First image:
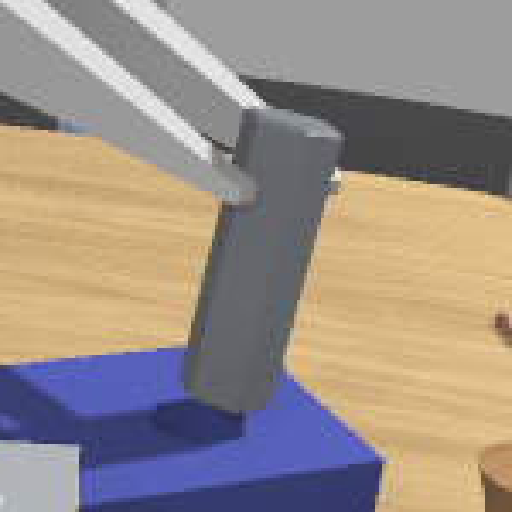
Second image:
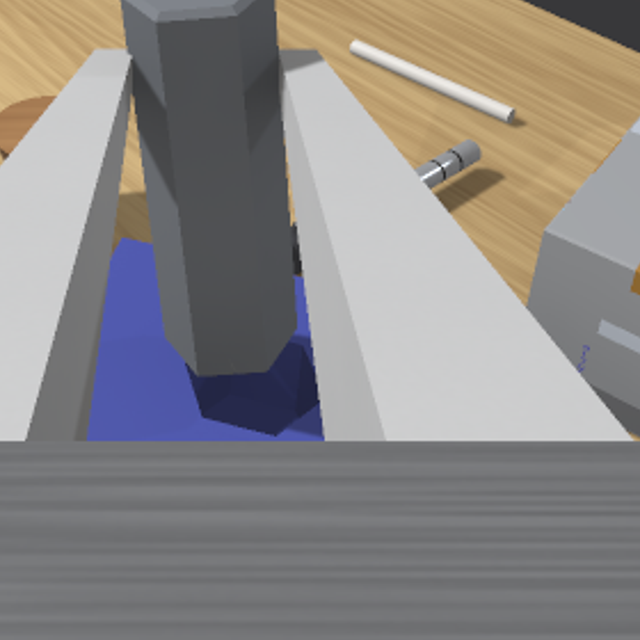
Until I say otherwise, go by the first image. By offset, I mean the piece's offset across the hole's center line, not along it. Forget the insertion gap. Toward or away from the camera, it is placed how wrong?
Too far away from the camera
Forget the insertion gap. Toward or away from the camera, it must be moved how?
Toward the camera
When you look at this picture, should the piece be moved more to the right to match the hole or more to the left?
left
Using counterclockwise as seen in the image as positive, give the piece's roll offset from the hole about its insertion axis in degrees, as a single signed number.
16.0
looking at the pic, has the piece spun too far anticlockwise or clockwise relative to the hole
anticlockwise
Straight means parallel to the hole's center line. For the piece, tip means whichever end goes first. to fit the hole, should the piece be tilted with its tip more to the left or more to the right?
right
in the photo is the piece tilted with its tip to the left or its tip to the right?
left
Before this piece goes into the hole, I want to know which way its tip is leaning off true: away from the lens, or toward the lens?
Toward the lens
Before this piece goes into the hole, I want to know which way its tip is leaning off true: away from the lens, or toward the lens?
Toward the lens
